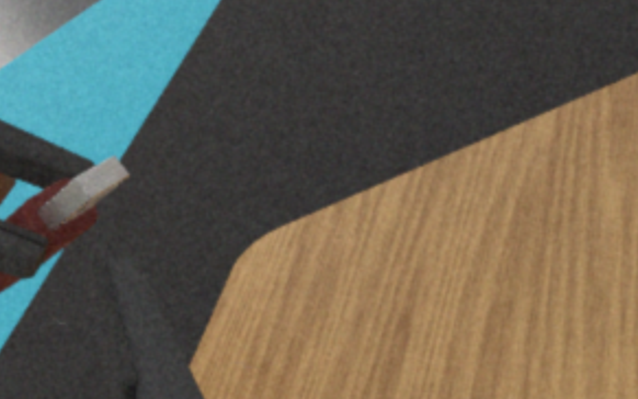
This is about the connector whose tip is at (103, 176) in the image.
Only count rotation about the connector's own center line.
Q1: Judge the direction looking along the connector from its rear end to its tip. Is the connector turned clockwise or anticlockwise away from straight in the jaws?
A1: anticlockwise
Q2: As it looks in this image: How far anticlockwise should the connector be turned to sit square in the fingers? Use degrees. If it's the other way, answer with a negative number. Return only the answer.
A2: 18
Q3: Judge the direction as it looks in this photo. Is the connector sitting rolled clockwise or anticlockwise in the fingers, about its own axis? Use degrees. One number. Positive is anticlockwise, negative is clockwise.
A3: -18
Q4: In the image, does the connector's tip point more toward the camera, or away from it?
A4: toward
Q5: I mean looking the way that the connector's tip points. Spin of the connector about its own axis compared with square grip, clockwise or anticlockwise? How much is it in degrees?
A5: anticlockwise, 18 deg
